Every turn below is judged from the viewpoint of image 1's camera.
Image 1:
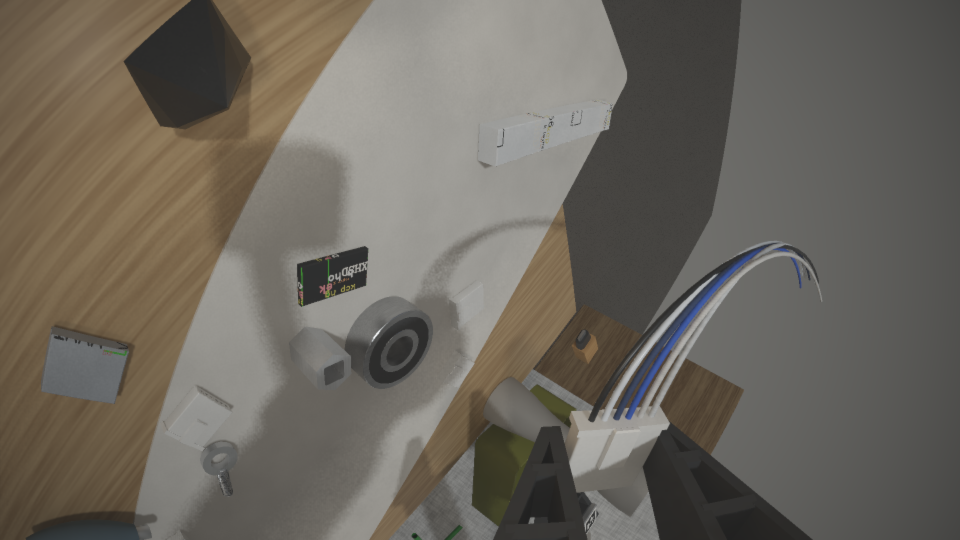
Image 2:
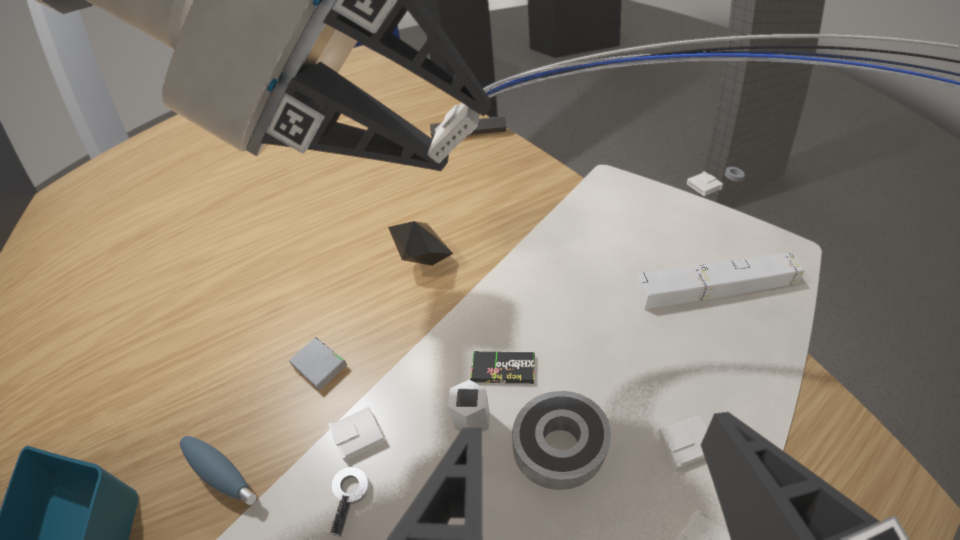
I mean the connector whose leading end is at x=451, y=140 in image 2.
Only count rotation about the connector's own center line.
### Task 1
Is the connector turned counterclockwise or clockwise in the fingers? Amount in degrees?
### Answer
Counterclockwise, 7 degrees
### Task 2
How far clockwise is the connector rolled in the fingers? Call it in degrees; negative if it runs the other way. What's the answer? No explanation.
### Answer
-7
